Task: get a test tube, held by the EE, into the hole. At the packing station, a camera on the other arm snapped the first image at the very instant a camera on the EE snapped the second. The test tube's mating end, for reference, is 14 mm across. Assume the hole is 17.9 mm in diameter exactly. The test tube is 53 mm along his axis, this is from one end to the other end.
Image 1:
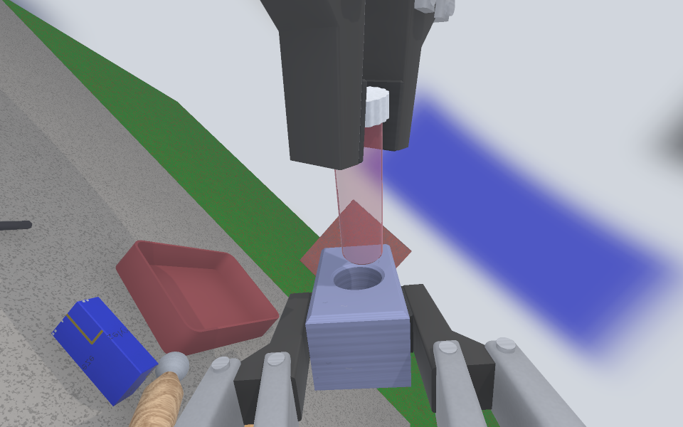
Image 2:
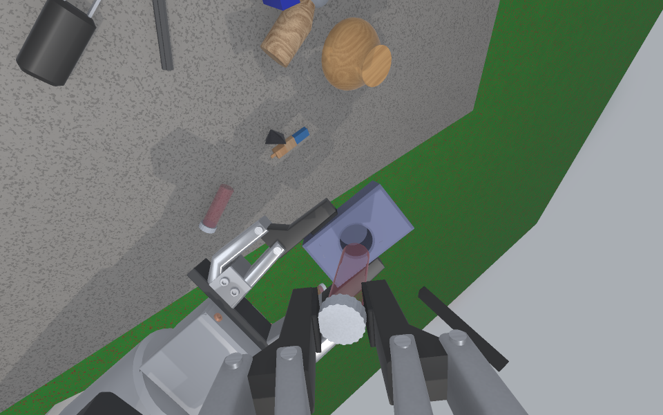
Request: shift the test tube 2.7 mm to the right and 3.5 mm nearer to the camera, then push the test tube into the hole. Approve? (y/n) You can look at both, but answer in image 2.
No. Swing the test tube's back end 14 deg to the right and 6 deg nearer to the camera, pivoting on its tip. Then make that move, and guide it straight in.
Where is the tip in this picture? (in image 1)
[362, 252]
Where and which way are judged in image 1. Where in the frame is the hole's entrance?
[357, 275]
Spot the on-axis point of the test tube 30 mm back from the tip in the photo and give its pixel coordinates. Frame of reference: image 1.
[358, 174]
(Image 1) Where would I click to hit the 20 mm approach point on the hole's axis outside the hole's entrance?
[353, 224]
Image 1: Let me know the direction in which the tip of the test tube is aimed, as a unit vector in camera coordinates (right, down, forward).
[0.07, 0.83, 0.55]
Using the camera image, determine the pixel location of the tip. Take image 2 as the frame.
[355, 254]
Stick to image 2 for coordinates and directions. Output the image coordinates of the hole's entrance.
[356, 241]
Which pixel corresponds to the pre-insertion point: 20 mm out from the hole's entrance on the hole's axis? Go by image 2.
[360, 252]
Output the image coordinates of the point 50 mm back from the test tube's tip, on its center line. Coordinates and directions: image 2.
[341, 320]
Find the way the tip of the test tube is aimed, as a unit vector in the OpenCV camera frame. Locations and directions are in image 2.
[0.17, -0.34, 0.92]
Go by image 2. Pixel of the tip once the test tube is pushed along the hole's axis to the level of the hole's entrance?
[353, 248]
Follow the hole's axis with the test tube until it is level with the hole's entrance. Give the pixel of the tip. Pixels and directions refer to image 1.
[364, 280]
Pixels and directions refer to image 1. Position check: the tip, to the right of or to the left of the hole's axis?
Right
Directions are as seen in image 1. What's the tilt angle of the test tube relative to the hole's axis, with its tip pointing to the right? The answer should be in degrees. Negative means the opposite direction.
-1
